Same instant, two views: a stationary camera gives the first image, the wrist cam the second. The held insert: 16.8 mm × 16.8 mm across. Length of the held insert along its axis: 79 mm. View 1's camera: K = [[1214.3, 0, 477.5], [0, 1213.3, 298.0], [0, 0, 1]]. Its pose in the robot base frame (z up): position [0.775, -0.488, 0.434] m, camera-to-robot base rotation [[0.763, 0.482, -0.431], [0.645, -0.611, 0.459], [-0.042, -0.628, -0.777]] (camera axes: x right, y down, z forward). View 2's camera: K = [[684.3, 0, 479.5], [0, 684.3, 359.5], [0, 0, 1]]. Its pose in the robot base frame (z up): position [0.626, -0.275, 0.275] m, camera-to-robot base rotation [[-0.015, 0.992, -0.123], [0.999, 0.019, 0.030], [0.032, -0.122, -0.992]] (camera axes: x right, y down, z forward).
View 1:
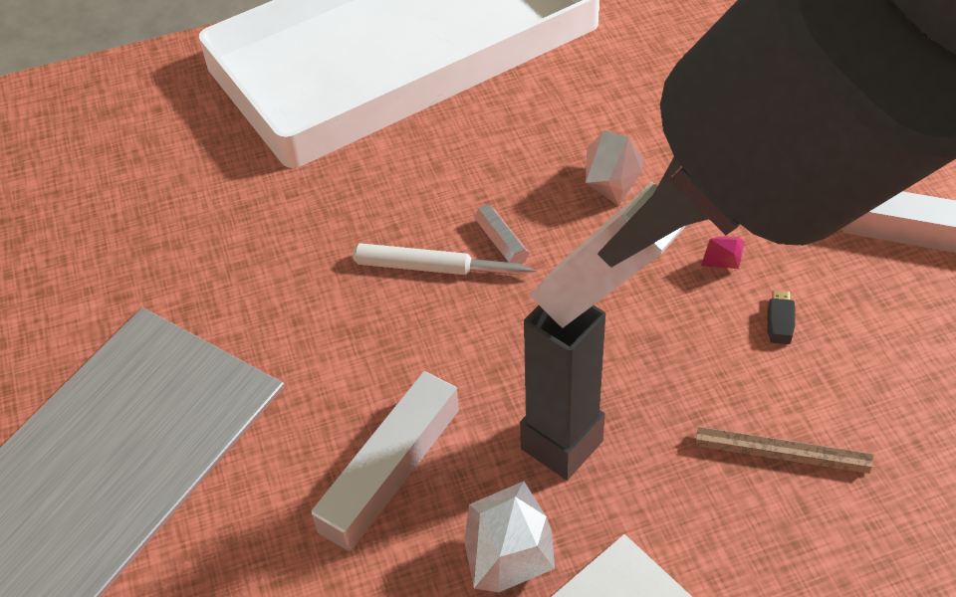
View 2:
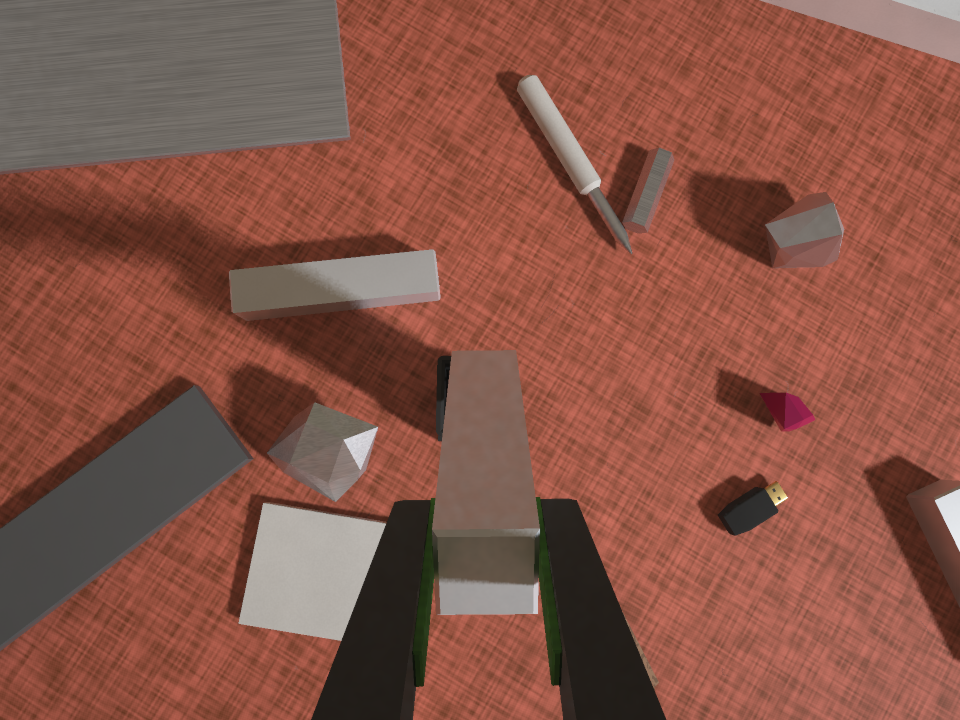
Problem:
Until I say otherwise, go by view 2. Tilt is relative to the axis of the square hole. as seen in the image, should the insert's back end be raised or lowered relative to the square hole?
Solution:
it should be raised.

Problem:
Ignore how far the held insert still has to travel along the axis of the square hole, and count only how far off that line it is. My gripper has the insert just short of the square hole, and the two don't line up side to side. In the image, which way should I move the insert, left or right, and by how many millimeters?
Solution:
Left, 1.8 mm

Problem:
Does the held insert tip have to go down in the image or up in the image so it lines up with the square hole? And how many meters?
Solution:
0.0042 m down

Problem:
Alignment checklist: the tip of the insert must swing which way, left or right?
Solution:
left

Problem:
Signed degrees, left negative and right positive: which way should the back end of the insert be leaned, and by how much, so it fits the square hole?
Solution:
+2°

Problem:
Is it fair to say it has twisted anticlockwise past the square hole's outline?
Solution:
Yes

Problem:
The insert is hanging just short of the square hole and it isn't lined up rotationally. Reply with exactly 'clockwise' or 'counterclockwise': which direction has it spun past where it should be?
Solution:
counterclockwise

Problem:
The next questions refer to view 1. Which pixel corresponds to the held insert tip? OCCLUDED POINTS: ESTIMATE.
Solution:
(558,297)

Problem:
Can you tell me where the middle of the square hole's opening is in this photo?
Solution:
(564,317)

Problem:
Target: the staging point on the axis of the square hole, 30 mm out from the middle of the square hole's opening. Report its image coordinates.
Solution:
(565,263)

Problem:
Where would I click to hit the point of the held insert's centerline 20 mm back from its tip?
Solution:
(580,279)

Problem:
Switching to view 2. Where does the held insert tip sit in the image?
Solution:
(484,378)

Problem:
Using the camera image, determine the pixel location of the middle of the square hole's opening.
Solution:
(476,396)

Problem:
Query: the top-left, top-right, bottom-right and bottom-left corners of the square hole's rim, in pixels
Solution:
(444,363), (509,364), (508,429), (443,428)

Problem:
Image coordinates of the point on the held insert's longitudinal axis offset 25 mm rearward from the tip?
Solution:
(484,421)

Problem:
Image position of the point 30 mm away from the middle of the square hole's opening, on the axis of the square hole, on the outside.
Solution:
(480,387)

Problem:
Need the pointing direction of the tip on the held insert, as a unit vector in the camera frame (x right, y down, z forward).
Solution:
[0.00, -0.37, 0.93]

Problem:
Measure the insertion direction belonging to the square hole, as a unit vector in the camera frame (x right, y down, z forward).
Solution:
[-0.03, 0.12, 0.99]

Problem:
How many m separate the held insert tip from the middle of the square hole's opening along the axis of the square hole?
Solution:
0.0067 m

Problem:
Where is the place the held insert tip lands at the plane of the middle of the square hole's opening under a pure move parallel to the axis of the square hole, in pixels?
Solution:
(483,381)

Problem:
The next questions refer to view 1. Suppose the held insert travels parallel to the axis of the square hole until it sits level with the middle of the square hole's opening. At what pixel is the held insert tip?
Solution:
(558,308)
